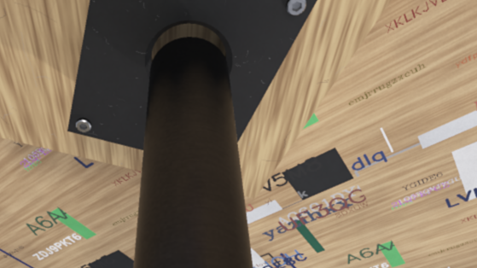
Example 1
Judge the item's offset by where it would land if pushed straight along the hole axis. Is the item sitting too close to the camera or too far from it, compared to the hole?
Too close
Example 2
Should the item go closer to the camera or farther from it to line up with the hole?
Farther
